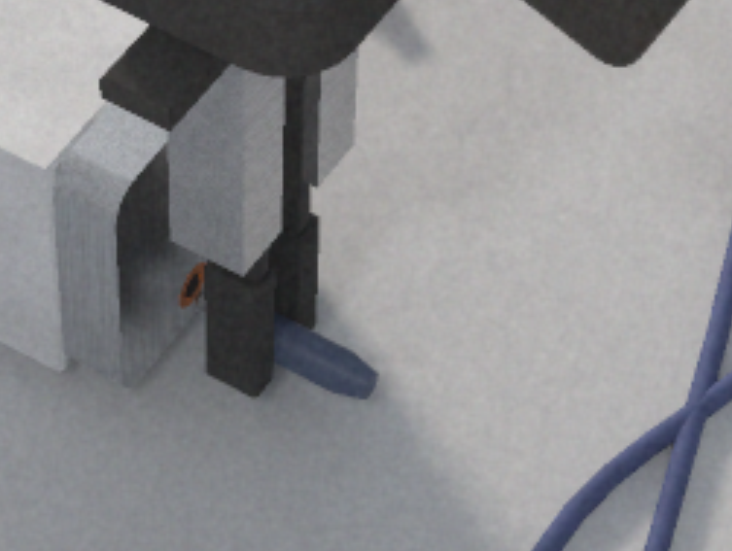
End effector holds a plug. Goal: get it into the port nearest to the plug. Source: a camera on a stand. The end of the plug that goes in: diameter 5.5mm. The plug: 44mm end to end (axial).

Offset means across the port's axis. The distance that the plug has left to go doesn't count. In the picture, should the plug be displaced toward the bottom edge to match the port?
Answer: No
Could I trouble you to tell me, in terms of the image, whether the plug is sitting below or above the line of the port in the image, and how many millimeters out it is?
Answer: Below, 1.9 mm
